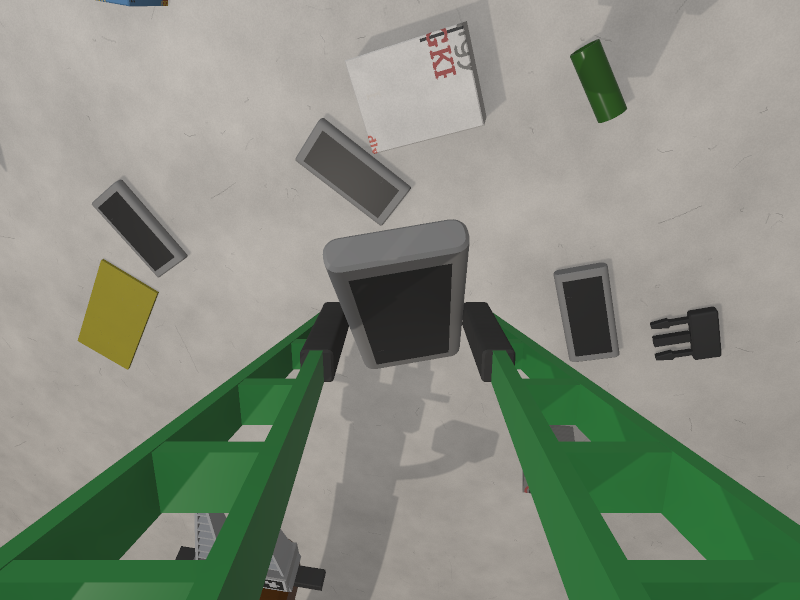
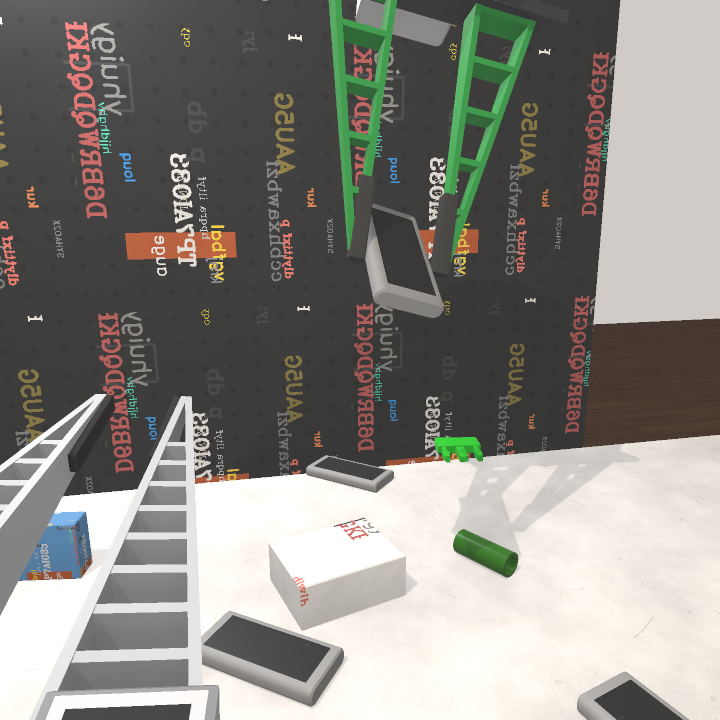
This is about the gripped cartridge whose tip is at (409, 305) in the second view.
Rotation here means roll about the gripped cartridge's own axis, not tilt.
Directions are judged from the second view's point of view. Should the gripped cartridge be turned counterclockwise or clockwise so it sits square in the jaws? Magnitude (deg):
counterclockwise, 9°
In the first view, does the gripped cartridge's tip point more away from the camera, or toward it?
away
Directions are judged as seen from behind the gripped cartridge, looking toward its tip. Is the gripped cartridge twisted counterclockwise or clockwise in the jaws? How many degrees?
counterclockwise, 9°
